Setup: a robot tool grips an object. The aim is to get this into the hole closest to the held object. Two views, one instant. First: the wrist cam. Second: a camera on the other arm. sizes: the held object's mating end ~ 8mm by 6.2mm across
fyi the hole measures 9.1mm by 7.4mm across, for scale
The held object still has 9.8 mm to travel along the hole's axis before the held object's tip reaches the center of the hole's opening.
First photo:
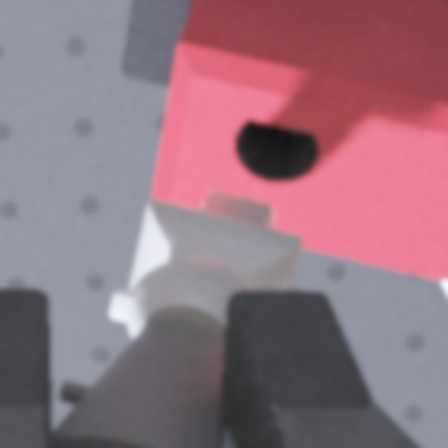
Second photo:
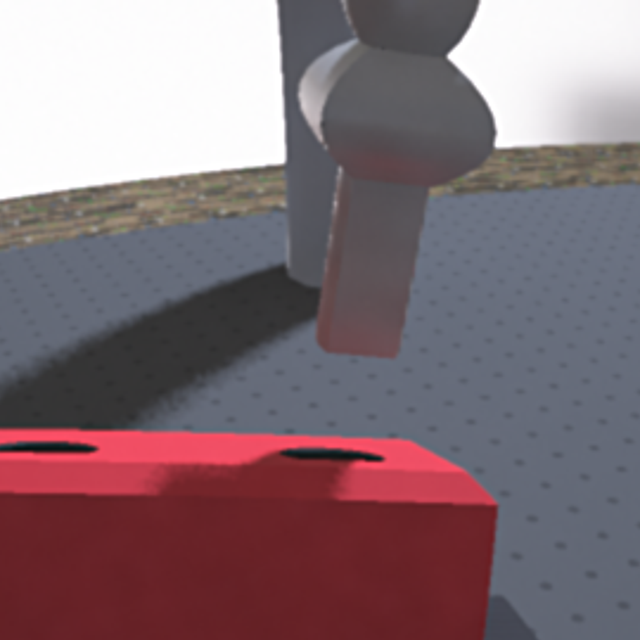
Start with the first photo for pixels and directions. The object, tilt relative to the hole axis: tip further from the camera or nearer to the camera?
Further
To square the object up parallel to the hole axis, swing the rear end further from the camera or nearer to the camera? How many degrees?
22 deg further
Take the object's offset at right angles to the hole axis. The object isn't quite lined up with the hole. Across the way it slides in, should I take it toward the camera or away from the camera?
toward
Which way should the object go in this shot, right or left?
It should go right.
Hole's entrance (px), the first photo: (276, 148)
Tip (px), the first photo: (238, 215)
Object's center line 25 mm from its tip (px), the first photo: (209, 284)
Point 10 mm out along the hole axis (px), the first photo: (264, 201)
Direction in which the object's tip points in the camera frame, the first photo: [0.25, -0.28, 0.93]
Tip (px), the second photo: (357, 345)
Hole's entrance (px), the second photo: (332, 455)
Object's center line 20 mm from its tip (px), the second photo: (391, 135)
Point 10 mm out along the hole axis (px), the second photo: (337, 344)
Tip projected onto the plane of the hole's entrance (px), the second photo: (351, 451)
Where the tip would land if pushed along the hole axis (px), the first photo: (250, 163)
